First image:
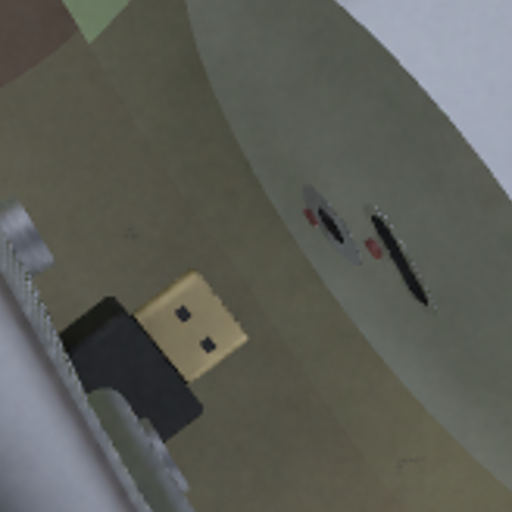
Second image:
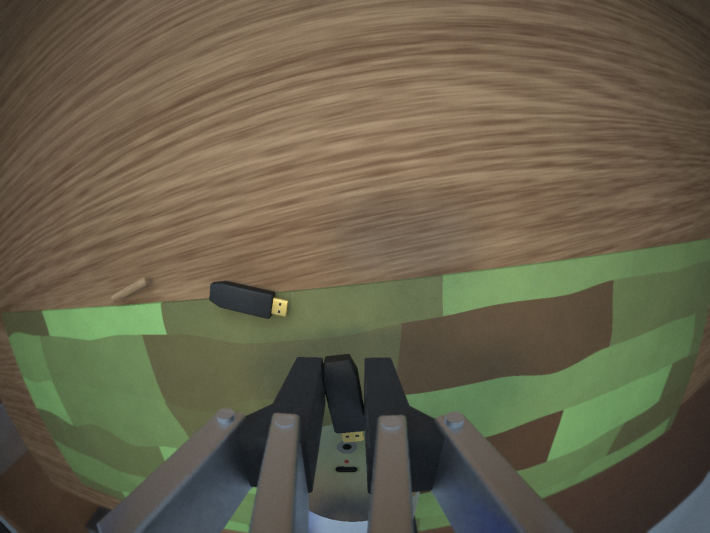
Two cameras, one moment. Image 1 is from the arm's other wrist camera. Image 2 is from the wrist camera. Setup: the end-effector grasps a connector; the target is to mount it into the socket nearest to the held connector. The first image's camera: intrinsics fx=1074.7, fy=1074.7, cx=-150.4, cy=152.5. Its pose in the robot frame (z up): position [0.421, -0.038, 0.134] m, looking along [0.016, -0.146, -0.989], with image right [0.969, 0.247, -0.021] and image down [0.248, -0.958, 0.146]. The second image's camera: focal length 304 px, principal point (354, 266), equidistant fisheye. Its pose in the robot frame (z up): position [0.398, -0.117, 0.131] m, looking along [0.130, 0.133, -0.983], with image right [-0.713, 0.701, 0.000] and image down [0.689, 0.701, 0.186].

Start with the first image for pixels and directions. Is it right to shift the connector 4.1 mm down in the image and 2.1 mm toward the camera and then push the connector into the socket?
No. Swing the connector's rear end 8° up in the image and 3° toward the camera, pivoting on its tip. Then make that move, and slide it straight in.
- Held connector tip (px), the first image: (221, 302)
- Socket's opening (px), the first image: (399, 259)
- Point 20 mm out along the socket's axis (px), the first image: (190, 375)
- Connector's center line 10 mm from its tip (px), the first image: (131, 371)
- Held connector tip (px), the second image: (353, 440)
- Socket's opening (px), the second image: (346, 469)
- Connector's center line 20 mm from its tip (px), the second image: (345, 400)
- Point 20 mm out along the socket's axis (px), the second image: (345, 435)
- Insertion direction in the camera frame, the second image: [0.00, 0.98, 0.19]
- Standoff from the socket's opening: 14.2 mm
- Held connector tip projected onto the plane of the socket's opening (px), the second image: (353, 463)
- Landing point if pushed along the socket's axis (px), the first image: (365, 222)
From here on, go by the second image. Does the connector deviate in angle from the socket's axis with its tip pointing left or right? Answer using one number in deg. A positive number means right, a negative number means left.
+8
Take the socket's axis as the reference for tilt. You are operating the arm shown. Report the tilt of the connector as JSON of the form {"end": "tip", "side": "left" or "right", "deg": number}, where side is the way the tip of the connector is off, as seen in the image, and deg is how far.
{"end": "tip", "side": "right", "deg": 8}
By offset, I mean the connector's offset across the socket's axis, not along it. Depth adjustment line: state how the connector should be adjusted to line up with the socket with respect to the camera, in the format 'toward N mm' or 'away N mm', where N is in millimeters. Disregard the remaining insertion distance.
toward 3.5 mm
